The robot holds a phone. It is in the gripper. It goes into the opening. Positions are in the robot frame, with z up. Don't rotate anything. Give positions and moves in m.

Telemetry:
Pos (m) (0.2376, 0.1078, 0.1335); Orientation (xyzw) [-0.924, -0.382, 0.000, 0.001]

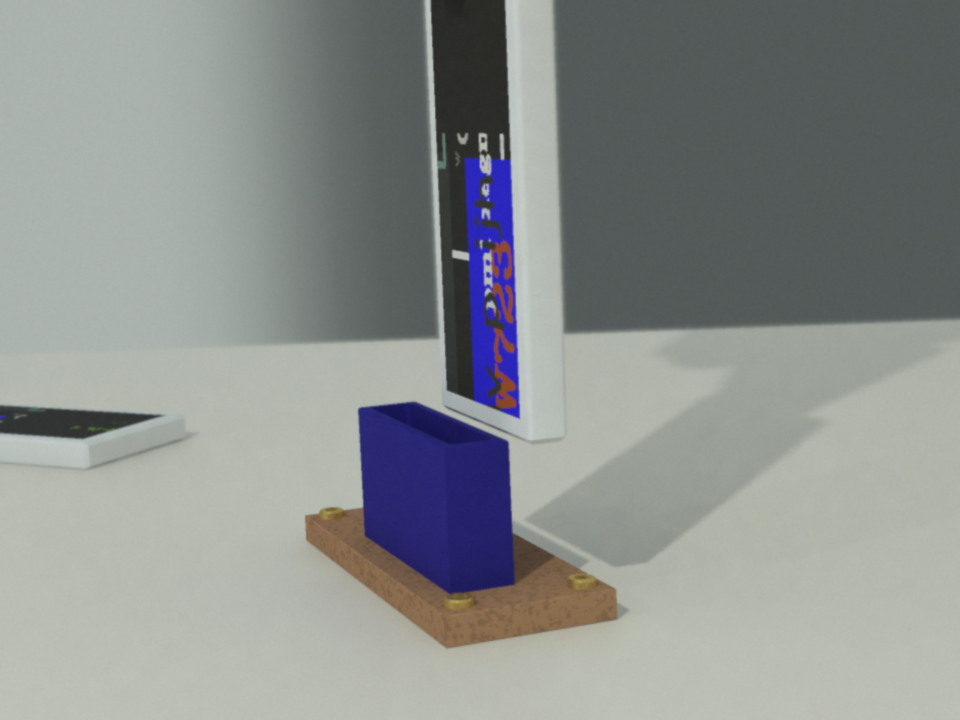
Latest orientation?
[-0.924, -0.382, 0.000, 0.001]
